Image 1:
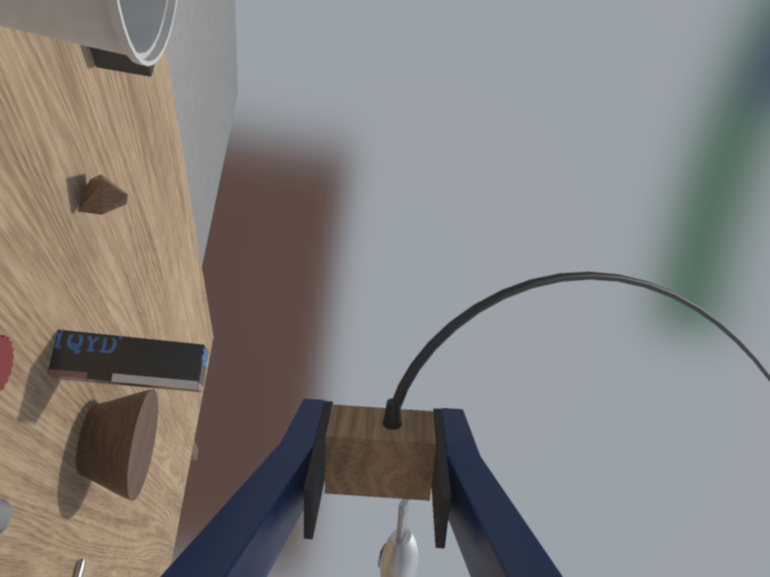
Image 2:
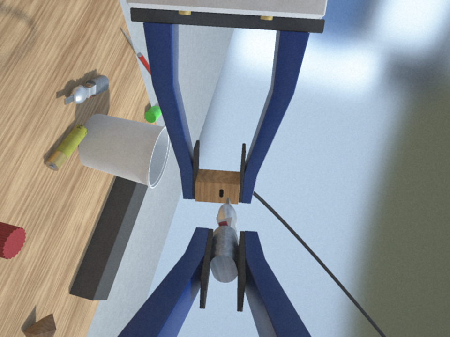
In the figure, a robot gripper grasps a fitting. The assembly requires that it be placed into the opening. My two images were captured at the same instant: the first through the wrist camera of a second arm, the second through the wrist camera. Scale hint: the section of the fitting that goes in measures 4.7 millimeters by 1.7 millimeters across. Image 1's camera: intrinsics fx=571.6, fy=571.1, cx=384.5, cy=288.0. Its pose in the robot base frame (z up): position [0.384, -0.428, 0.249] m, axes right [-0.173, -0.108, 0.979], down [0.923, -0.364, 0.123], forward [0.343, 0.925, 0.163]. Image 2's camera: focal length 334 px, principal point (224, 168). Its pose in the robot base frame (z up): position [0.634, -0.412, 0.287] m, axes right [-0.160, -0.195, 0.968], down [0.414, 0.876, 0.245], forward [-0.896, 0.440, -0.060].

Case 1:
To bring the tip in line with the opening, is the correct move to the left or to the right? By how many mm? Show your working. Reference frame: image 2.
Tip at (228, 201), opening at (221, 193)
Gap along the axis ≈ 6.6 mm
Pushed straight in, it lands at (229, 194)
Its miss has a component of 7.9 px to the right
Scale that way ≈ 1.79 px/mm
Offset = 7.9 / 1.79 = 4.4 mm
=> left, 4.4 mm
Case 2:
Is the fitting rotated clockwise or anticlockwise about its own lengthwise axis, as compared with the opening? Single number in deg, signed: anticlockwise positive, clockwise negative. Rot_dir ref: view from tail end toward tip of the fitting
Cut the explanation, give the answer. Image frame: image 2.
19
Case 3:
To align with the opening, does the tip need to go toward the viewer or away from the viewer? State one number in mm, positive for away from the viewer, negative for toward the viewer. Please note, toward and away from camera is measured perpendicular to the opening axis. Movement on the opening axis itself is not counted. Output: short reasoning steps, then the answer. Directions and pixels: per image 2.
Image 2: tip at (228, 201), opening at (221, 193)
Image 1: tip at (404, 501), opening at (388, 480)
Let g be the gap along the axis, d the offset away from image 2's camera, and s the offset to the right in image 2
s ≈ 4.4 mm
In image 2 it looks 3.8 mm out along the axis: 0.51 g + 0.86 d - 0.02 s = 3.8
In image 1 it looks 4.6 mm out along the axis: 0.77 g - 0.64 d - 0.03 s = 4.6
Solving: g = 6.6 mm, d = 0.6 mm
=> -0.6
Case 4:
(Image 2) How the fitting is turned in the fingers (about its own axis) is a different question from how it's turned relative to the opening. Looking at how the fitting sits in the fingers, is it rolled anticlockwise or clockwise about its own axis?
anticlockwise
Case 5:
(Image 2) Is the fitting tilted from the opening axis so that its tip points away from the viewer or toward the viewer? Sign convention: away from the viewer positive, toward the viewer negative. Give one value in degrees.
5
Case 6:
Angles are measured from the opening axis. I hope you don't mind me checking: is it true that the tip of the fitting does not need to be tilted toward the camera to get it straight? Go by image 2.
No
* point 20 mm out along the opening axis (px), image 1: (383, 543)
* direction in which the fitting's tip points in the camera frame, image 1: [0.06, -0.96, -0.27]
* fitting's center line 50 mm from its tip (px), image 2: (224, 257)
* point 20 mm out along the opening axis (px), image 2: (219, 213)
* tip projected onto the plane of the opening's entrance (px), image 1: (406, 479)
